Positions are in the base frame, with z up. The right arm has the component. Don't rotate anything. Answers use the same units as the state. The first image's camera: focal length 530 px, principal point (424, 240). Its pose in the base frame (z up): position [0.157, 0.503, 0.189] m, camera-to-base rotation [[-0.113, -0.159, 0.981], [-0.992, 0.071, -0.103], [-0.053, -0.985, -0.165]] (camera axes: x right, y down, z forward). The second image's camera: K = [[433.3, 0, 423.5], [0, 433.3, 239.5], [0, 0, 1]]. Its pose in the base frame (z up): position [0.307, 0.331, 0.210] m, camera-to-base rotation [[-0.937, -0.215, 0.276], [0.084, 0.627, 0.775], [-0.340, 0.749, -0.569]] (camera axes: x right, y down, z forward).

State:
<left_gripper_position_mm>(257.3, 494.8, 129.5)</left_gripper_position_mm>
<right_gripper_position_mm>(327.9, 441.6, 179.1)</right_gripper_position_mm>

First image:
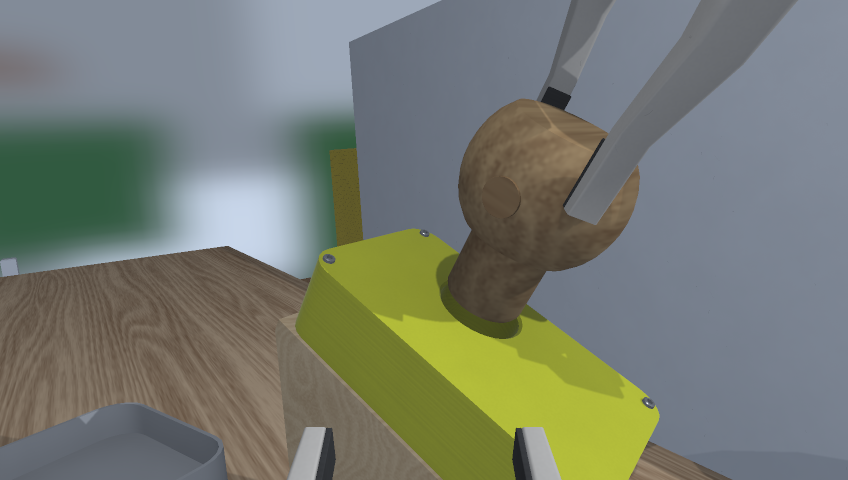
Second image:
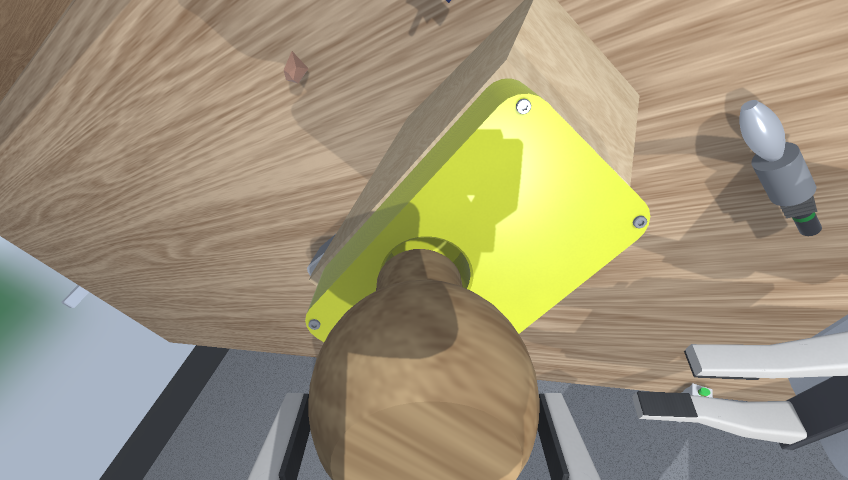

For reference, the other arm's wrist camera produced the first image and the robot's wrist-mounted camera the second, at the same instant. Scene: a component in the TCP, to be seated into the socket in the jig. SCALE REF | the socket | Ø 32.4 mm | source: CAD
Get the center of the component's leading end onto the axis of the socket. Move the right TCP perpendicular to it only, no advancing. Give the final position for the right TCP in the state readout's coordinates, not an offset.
(325.4, 441.5, 178.1)
